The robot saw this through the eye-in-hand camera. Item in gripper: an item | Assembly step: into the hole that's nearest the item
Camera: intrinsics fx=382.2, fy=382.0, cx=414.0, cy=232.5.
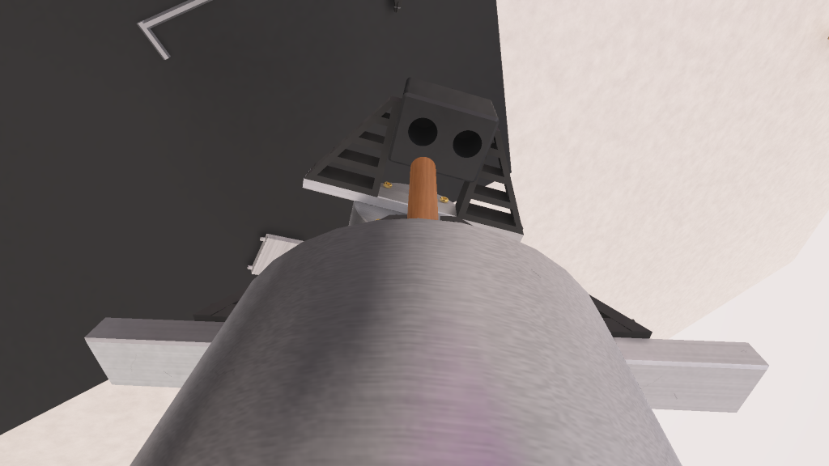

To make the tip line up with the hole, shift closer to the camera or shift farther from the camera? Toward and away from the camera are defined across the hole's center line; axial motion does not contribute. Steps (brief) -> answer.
Tip at (423, 168), hole at (422, 132)
Gap along the axis ≈ 26.1 mm
Pushed straight in, it lands at (424, 141)
Its miss has a component of 9.5 px farther from the camera
Scale that way ≈ 2.24 px/mm
Offset = 9.5 / 2.24 = 4.2 mm
Answer: Closer
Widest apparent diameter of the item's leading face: 25 px
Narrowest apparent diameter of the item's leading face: 23 px
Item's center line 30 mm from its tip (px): (422, 210)
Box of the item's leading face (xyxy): [410, 156, 435, 179]
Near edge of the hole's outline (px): (423, 117)
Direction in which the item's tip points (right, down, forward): [0.02, -0.58, 0.81]
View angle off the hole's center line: 21°
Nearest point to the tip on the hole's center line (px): (420, 157)
